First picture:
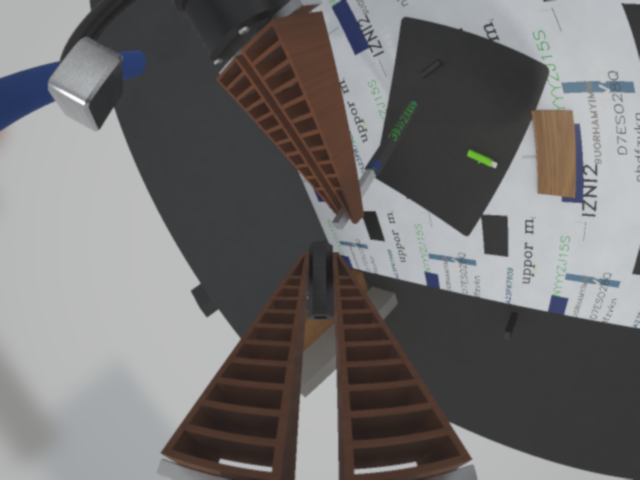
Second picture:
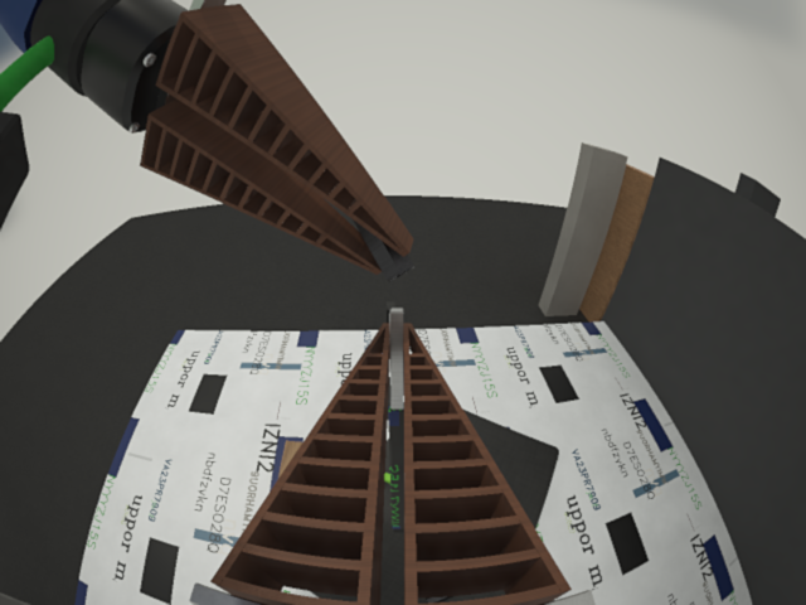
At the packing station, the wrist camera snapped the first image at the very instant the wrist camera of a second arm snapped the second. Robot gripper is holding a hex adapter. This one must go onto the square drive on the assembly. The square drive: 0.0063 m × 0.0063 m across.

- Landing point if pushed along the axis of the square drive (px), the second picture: (401, 309)

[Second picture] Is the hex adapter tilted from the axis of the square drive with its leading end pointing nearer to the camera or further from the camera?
Nearer

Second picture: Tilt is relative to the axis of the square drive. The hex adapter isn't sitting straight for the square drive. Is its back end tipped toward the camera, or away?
Away
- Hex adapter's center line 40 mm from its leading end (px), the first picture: (320, 307)
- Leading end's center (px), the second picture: (401, 274)

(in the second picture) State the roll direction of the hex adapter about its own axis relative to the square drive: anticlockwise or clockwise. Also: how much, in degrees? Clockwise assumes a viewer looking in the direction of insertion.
Clockwise, 30.2°

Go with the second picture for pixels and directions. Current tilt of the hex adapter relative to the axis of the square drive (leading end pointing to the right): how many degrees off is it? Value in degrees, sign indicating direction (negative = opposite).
+29.7

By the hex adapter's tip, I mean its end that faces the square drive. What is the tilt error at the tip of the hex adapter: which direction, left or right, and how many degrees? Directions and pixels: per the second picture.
Right, 29.7°
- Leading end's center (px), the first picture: (320, 245)
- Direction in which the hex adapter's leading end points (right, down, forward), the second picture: [0.50, 0.87, 0.03]

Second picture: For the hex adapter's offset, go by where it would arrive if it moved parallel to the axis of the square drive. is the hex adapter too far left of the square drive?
no

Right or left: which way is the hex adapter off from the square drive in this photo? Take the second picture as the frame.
It's off to the right.
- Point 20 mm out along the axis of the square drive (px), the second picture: (396, 265)
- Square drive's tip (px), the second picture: (396, 309)
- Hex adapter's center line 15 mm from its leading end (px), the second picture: (384, 245)
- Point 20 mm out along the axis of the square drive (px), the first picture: (320, 251)
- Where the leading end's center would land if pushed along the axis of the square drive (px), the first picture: (333, 225)
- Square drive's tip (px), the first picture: (336, 226)
